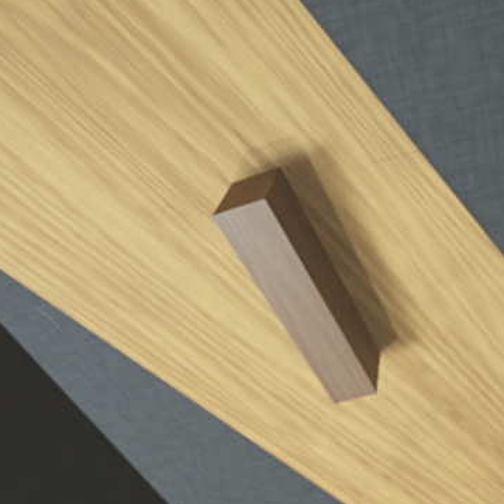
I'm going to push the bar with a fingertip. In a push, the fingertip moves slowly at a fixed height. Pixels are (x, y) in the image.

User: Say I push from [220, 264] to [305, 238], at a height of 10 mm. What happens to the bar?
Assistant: It slides, and turns clockwise by about 30° (seen from above).
